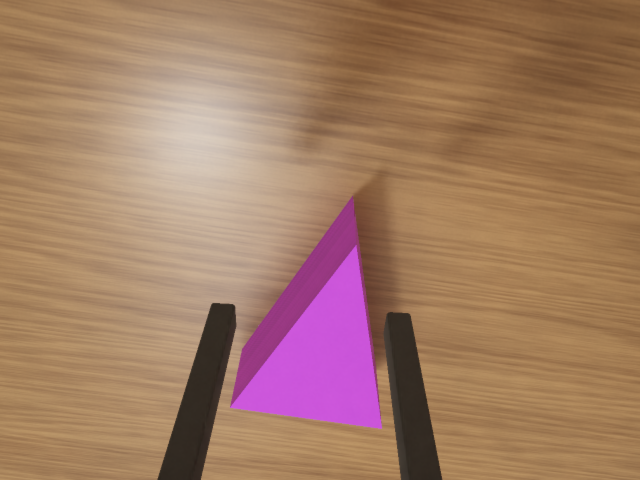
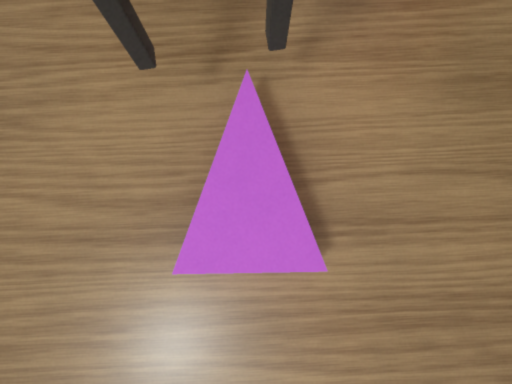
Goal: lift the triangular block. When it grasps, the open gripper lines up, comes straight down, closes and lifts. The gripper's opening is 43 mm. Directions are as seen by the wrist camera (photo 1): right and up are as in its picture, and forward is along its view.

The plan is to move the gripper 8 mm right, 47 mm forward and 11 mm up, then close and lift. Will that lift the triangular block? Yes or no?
Yes

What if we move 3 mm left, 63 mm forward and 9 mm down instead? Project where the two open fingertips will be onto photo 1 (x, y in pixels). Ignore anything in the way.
[255, 313] and [358, 318]

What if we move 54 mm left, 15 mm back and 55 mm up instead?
[13, 110] and [181, 119]

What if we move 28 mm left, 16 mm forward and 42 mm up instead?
[155, 176] and [290, 183]
